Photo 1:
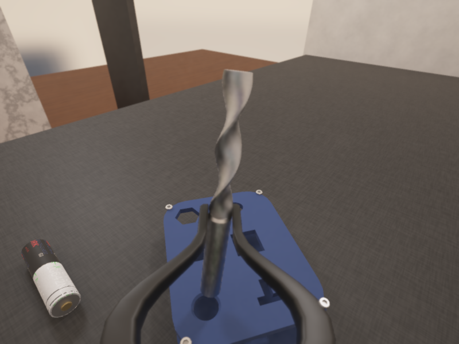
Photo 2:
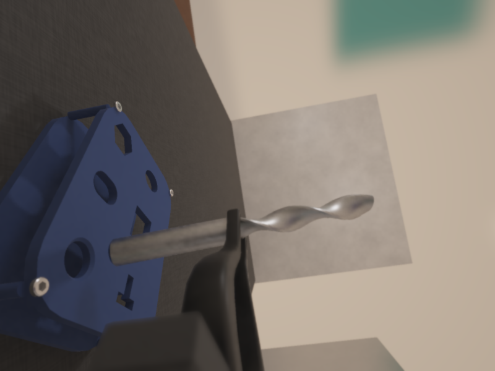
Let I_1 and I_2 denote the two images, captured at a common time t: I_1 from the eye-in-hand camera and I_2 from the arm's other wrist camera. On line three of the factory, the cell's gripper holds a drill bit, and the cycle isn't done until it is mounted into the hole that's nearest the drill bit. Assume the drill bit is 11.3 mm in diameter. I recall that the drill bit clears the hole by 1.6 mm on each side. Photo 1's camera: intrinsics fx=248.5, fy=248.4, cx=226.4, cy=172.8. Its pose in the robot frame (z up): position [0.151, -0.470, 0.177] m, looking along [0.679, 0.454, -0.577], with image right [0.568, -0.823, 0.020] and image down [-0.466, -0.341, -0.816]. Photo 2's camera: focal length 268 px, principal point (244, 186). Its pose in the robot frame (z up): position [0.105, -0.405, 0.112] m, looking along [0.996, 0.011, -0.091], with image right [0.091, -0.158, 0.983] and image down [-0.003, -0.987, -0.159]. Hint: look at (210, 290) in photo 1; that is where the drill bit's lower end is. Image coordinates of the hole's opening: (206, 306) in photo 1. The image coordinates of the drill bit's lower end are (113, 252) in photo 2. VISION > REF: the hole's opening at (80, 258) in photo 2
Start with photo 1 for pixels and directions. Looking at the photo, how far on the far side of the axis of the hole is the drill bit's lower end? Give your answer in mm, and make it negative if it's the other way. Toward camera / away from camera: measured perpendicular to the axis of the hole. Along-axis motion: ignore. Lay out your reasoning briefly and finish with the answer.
Photo 1: leading end at (210, 290), hole at (206, 306)
Photo 2: leading end at (113, 252), hole at (80, 258)
Let g be the gap along the axis, d the offset away from photo 1's camera, and s the offset to the right in photo 1
s ≈ 2.7 mm
In photo 1 it looks 7.6 mm out along the axis: 0.45 g + 0.89 d - 0.02 s = 7.6
In photo 2 it looks 11.3 mm out along the axis: 0.79 g + 0.39 d + 0.47 s = 11.3
Solving: g = 11.3 mm, d = 2.9 mm
=> 2.9

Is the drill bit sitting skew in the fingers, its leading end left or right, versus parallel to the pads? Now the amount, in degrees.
6 deg left

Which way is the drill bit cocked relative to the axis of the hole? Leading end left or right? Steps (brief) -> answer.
Leading end at (210, 290)
50 mm back along its center line: (219, 215)
If it were straight, that would be at (208, 227)
The difference has a component of 12.9 px right
At about 2.21 px/mm, that's 12.9 / 2.21 = 5.8 mm
Its rear end leans asin(5.8 / 50) = 7° that way, so its leading end points left
=> left

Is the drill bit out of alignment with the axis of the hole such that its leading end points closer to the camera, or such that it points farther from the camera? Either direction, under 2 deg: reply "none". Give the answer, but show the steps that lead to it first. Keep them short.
If it were straight, the drill bit would be seen about 30° from end-on
It's seen about 40° from end-on
Its rear end leans 40 - 30 = 10° farther from the camera, so its leading end points closer to the camera
=> closer

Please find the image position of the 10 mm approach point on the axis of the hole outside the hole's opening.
(205, 296)

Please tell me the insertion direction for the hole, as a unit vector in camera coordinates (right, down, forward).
[-0.02, 0.82, 0.58]

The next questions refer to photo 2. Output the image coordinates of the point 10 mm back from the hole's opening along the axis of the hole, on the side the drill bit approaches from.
(104, 255)

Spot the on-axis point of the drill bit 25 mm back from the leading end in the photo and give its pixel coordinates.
(174, 241)

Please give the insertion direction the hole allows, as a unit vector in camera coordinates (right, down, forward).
[-0.98, 0.16, 0.09]

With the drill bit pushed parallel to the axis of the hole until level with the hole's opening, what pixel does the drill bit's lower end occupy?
(87, 256)

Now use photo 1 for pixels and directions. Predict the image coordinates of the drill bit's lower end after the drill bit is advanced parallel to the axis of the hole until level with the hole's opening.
(210, 300)

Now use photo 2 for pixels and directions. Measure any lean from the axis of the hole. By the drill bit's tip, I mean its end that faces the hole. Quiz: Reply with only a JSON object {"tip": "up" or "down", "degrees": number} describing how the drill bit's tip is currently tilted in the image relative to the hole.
{"tip": "down", "degrees": 3}

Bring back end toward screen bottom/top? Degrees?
Toward screen bottom, 3°
